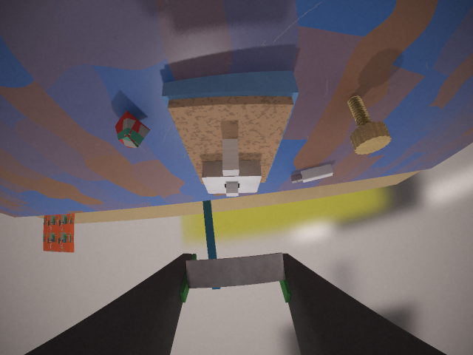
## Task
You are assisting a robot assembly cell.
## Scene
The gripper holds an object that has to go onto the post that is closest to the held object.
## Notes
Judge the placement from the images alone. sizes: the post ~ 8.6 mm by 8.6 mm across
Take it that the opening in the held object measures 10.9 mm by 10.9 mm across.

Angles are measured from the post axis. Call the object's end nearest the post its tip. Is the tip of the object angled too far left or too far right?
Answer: Too far left
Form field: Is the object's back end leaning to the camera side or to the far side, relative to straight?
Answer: The back end leans 2° to the camera side.
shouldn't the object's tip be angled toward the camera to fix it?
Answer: yes
